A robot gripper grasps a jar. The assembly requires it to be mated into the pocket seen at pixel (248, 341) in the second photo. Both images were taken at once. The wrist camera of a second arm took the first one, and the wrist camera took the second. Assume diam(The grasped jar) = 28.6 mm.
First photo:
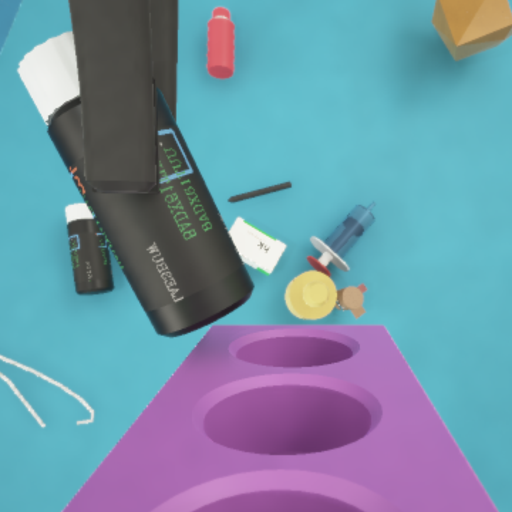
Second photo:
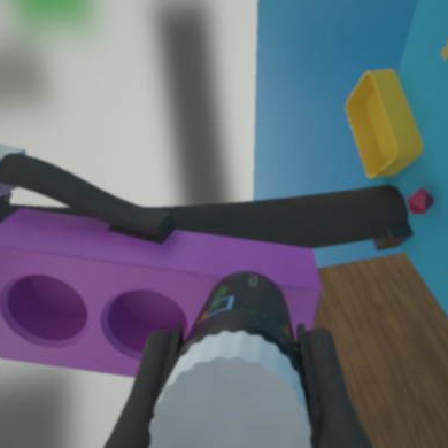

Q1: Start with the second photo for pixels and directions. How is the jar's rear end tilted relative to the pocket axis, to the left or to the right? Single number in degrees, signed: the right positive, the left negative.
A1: -1

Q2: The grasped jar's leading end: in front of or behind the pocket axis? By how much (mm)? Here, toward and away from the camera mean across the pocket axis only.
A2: 23.0 mm in front

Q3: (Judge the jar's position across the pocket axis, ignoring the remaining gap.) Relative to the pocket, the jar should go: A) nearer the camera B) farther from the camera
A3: B

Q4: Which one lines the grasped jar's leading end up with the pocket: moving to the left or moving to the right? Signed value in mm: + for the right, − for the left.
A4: 1.0

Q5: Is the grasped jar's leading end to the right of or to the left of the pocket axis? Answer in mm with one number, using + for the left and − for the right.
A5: 1.0

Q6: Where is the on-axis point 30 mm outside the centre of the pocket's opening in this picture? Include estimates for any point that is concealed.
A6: [244, 413]

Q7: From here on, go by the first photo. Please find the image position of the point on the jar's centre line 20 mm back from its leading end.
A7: [175, 247]

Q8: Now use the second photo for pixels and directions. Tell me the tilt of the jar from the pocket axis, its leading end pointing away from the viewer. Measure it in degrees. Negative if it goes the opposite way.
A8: 24

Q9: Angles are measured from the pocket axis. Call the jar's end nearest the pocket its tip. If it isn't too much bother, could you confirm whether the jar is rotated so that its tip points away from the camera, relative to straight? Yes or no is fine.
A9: Yes

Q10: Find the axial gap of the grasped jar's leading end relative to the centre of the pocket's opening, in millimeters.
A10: 9.5

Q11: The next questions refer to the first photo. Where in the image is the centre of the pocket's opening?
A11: [294, 345]

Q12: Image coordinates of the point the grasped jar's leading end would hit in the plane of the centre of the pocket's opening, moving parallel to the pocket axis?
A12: [210, 348]

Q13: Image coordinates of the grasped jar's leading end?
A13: [209, 314]

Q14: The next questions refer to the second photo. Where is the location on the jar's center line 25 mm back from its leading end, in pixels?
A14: [243, 337]

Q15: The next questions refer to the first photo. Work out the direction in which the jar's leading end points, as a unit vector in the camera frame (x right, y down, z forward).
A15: [0.40, 0.89, 0.21]

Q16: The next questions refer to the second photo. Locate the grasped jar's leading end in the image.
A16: [246, 311]

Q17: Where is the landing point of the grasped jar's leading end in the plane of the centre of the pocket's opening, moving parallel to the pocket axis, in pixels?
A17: [248, 293]

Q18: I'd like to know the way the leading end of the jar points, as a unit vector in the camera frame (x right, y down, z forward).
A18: [0.06, 0.06, 1.00]
